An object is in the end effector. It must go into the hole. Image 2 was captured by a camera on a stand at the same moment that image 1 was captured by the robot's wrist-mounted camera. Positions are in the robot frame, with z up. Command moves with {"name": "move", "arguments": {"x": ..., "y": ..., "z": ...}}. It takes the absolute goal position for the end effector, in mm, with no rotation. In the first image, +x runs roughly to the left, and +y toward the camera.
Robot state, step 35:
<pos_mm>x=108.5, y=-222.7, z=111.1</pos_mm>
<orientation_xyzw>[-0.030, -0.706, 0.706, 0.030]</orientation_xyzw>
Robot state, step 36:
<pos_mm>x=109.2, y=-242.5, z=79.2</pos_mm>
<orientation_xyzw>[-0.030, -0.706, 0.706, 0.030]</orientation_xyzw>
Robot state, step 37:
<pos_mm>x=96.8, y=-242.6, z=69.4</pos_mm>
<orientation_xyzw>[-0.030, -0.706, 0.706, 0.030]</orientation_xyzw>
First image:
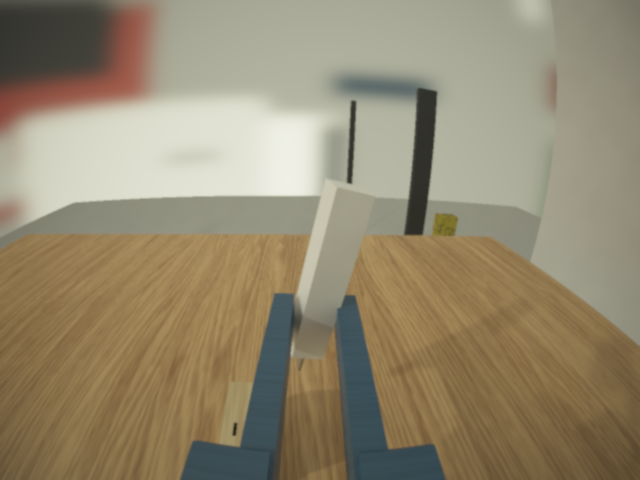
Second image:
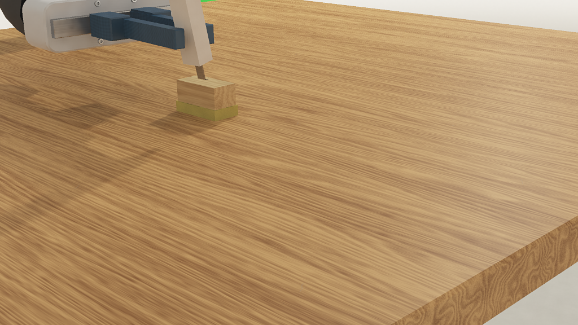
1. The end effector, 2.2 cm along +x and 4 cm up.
{"name": "move", "arguments": {"x": 118.8, "y": -242.6, "z": 109.4}}
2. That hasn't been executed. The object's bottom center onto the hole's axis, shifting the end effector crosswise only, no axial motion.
{"name": "move", "arguments": {"x": 126.2, "y": -211.1, "z": 69.4}}
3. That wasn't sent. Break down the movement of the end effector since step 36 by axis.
x=-12.4, y=-0.1, z=-9.8
